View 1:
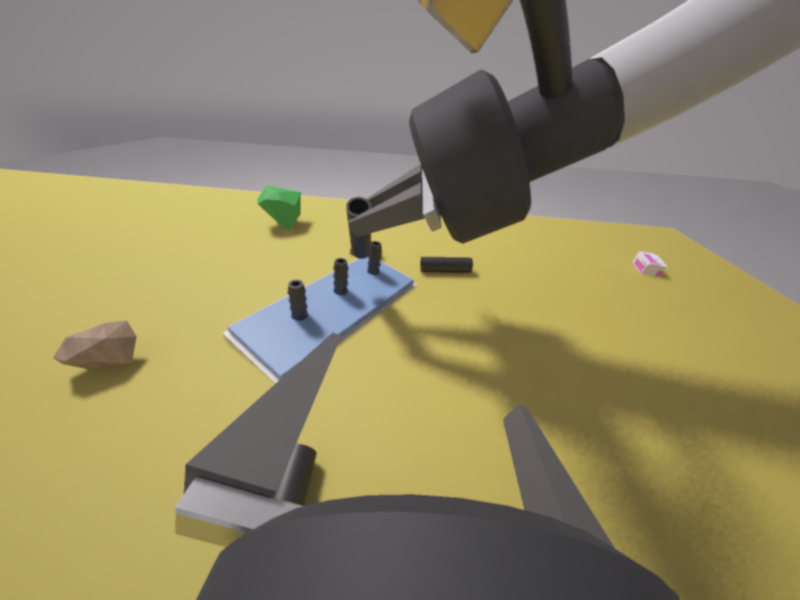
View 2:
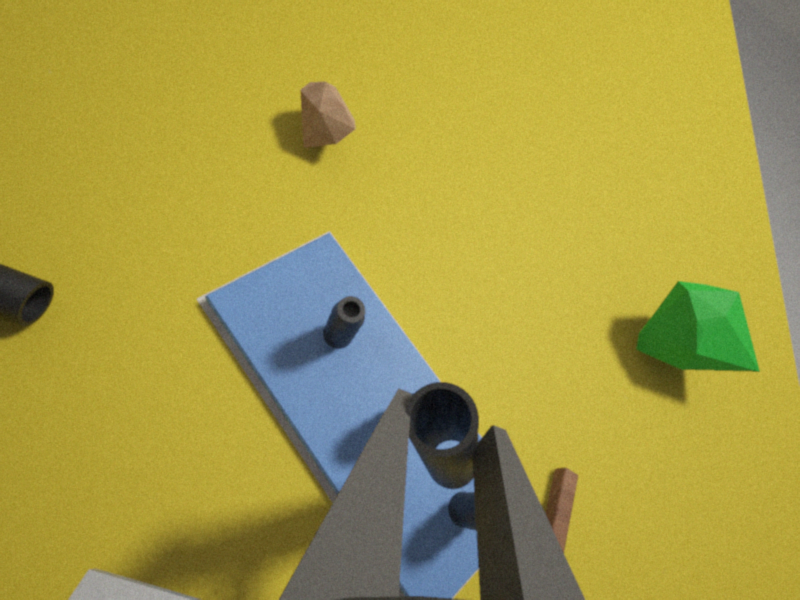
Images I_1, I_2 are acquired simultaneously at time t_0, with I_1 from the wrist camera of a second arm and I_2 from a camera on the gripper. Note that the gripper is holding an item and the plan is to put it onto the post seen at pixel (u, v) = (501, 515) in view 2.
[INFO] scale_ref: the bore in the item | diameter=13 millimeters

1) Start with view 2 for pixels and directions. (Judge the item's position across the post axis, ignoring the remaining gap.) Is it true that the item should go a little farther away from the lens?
Yes

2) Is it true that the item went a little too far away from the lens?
No

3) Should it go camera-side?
No.

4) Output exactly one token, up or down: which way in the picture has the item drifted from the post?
up

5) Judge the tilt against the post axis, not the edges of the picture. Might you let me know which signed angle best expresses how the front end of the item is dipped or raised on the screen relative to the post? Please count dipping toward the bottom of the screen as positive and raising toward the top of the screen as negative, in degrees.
+7°

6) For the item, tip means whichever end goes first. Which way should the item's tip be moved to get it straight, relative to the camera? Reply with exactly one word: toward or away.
toward
